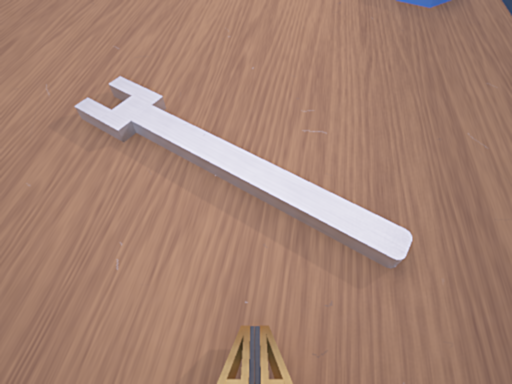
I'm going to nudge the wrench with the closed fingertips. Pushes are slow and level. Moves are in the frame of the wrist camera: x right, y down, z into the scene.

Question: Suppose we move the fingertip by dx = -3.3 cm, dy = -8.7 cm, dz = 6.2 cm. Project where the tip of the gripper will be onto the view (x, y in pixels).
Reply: (198, 135)

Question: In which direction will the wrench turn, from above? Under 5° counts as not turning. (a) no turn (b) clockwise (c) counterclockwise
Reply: a

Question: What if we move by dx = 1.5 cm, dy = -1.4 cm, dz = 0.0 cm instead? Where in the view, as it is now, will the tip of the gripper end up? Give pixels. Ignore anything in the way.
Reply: (293, 297)

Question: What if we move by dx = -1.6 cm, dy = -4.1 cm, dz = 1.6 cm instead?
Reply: (216, 221)
